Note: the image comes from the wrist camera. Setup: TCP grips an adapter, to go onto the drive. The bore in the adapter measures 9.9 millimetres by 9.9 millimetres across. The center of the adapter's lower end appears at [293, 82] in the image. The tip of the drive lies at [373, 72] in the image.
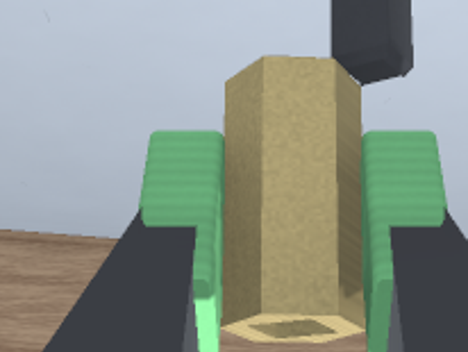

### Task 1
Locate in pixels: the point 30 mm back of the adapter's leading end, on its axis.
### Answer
[293, 275]
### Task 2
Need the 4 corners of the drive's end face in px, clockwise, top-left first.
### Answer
[337, 68], [385, 55], [408, 76], [361, 88]
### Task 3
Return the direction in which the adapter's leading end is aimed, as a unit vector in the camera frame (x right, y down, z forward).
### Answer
[0.00, -0.95, 0.32]
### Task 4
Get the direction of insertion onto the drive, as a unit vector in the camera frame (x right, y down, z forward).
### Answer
[0.00, -0.95, 0.32]
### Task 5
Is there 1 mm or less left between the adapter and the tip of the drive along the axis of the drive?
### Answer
Yes
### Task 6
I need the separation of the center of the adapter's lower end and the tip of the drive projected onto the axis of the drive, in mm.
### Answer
0.1 mm
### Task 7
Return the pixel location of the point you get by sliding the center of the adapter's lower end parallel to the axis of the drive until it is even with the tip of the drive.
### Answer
[293, 81]
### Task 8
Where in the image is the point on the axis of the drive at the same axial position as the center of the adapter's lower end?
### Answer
[373, 73]
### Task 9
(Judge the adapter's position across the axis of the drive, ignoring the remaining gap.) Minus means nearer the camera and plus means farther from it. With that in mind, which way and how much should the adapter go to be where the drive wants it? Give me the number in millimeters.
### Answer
-2.6 mm
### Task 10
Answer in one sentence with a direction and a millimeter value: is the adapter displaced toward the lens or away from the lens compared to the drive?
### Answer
It is displaced 2.6 mm away from the lens.
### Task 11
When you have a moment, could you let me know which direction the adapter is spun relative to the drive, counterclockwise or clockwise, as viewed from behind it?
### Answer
Clockwise
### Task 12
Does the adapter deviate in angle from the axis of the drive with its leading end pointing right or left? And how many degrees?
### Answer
0°
